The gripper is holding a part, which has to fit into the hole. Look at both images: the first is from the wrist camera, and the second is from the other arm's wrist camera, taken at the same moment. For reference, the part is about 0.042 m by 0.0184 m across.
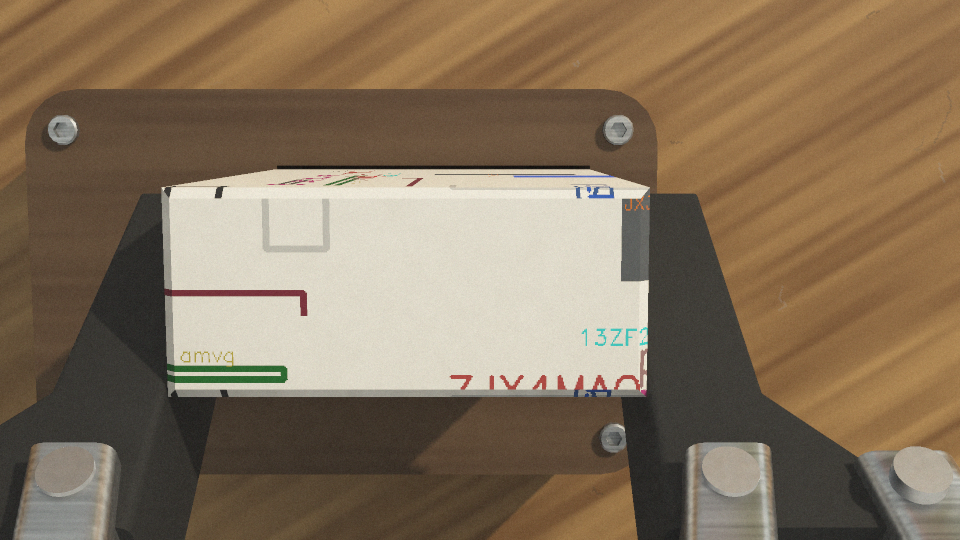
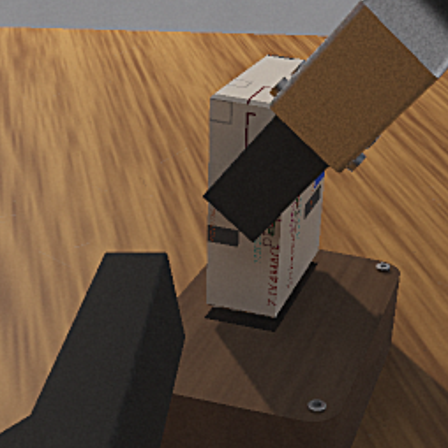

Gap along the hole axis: 3 mm
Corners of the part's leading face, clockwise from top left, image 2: (259, 243), (314, 253), (272, 317), (210, 305)
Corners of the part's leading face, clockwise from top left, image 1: (281, 176), (583, 176), (581, 299), (283, 299)

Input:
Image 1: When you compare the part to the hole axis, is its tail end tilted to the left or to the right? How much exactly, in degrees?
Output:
0°
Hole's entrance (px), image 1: (433, 235)
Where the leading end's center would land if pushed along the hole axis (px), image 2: (265, 288)
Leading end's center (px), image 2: (265, 277)
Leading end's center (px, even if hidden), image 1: (432, 238)
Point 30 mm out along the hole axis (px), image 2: (270, 187)
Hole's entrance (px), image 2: (264, 288)
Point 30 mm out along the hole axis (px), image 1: (422, 258)
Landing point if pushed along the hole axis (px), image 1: (433, 236)

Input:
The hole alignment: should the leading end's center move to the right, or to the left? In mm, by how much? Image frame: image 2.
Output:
0 mm

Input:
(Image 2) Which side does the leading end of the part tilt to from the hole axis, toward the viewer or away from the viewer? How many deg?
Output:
0°
